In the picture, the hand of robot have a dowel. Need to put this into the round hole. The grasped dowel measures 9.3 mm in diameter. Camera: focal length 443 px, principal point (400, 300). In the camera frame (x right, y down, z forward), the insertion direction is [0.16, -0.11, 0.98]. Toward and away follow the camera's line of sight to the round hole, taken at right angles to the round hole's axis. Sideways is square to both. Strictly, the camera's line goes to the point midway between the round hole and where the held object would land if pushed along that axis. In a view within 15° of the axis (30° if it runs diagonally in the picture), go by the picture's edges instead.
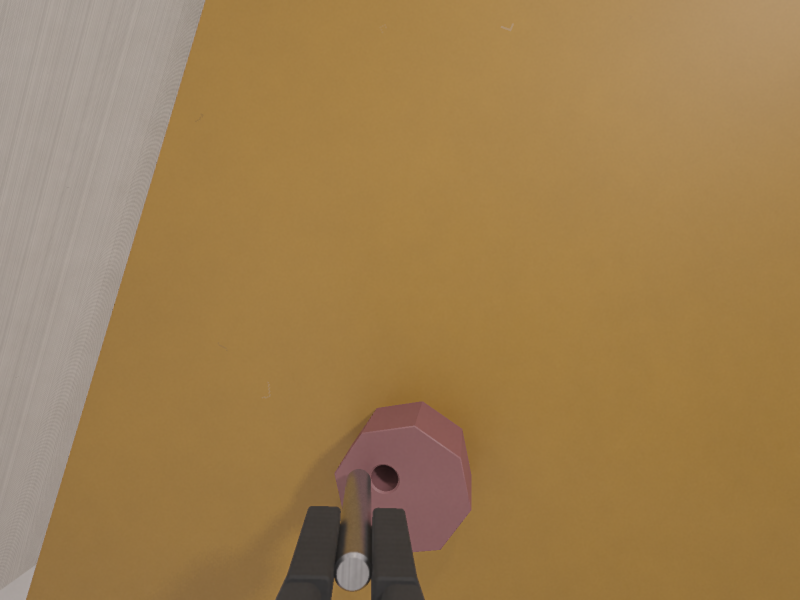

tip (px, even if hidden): (358, 480)
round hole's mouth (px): (384, 479)
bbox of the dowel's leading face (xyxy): [348, 470, 368, 491]
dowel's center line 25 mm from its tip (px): (356, 509)
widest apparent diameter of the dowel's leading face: 21 px
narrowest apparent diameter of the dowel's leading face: 20 px
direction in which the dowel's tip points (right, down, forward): [-0.07, 0.04, 1.00]
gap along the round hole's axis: 5.7 mm
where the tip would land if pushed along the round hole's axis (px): (362, 473)
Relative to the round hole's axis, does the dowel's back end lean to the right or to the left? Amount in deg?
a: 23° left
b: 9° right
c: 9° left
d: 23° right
b
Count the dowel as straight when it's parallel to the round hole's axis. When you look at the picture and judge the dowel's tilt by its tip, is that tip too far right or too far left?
The tip is too far left.
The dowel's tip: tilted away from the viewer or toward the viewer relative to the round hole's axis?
away
